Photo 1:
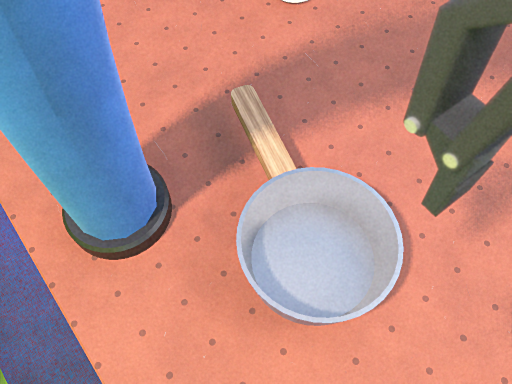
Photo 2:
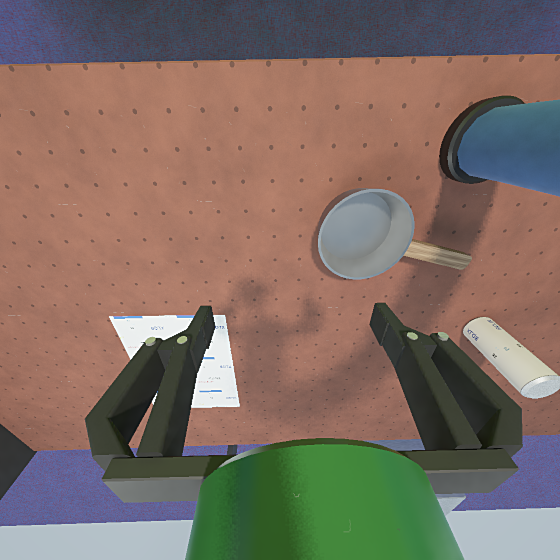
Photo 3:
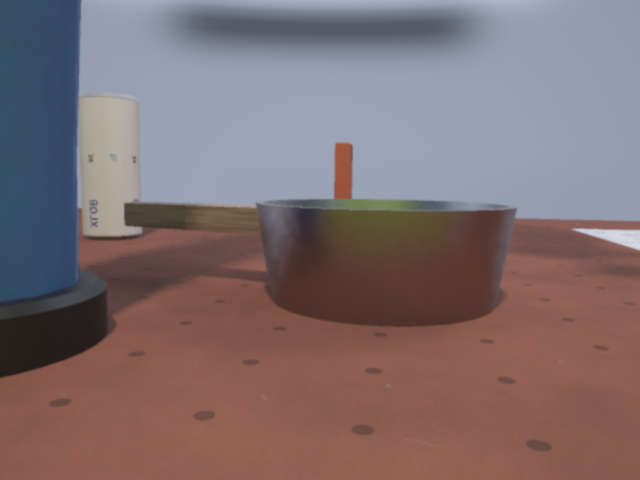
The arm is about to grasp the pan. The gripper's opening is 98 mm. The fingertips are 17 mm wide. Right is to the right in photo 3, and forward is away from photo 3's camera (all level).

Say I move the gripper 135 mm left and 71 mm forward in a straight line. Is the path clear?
Yes.
